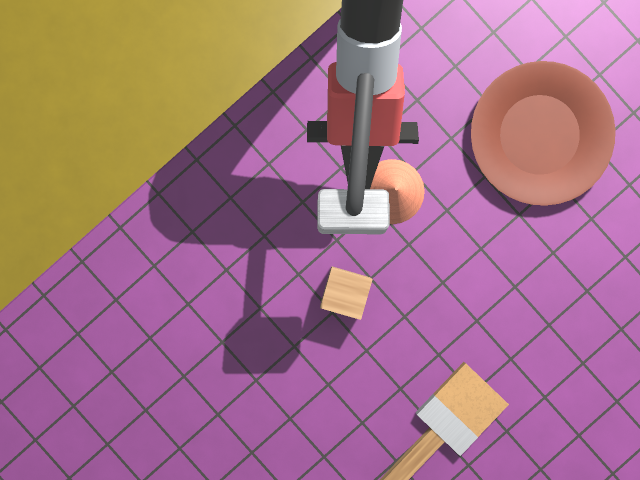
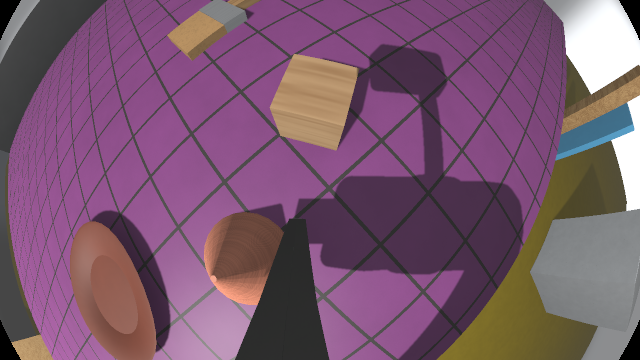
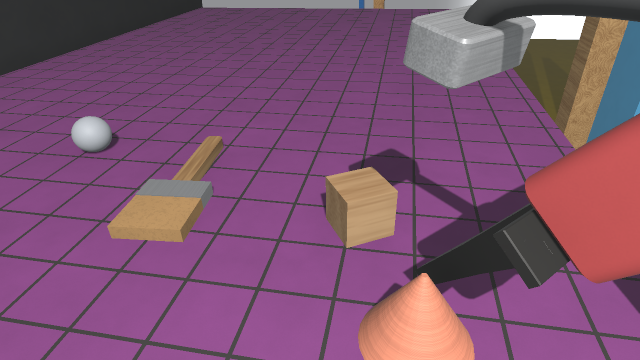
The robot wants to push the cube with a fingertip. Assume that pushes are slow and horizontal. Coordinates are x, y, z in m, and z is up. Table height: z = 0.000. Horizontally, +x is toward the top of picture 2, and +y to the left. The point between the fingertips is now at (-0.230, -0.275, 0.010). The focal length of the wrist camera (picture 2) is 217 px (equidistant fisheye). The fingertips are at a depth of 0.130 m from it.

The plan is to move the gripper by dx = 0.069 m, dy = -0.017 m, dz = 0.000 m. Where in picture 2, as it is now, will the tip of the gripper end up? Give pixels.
(324, 119)

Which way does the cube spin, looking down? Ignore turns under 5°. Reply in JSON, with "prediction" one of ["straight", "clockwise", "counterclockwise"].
{"prediction": "counterclockwise"}
